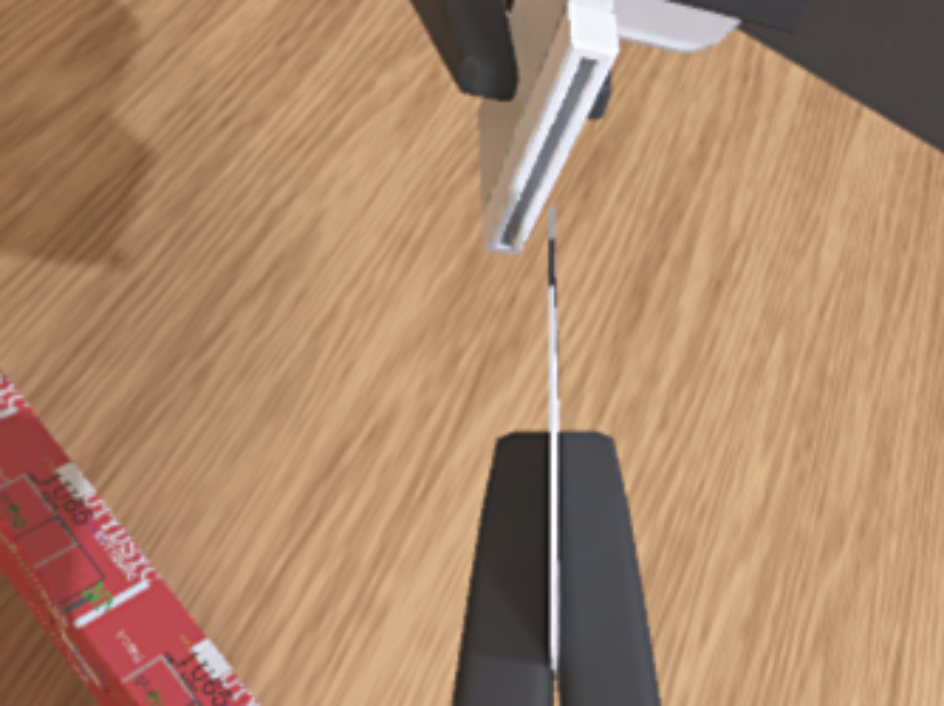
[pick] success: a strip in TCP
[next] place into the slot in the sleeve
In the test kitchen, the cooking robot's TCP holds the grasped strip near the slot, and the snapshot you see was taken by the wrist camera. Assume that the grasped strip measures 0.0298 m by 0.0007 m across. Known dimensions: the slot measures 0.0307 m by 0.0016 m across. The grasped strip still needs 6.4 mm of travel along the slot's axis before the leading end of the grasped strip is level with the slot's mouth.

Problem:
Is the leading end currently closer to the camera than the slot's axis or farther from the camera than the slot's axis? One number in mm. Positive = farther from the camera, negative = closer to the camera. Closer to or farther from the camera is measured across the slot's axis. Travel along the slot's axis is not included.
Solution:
13.8

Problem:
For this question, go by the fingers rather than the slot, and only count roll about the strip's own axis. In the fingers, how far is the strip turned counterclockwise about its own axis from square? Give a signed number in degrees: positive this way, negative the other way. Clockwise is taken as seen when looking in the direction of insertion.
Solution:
1

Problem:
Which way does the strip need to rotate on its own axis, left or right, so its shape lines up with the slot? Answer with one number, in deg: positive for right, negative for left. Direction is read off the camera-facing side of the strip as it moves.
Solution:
20

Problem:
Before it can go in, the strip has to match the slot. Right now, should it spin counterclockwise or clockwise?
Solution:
clockwise

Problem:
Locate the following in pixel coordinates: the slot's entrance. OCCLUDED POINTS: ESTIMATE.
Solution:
(541, 166)

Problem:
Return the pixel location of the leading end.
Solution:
(554, 284)

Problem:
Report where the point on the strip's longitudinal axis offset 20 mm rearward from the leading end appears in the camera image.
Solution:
(554, 430)

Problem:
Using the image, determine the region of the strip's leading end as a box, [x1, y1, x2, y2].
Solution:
[548, 210, 558, 342]

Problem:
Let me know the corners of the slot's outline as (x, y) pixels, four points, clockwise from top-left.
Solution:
(582, 59), (597, 62), (510, 248), (498, 246)

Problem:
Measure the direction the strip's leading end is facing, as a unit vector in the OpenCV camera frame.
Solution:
[0.00, -0.94, 0.33]

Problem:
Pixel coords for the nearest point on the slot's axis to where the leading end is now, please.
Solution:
(544, 214)

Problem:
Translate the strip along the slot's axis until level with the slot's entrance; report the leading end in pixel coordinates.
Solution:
(551, 241)

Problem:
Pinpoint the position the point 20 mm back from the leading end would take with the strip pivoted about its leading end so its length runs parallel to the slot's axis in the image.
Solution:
(564, 430)
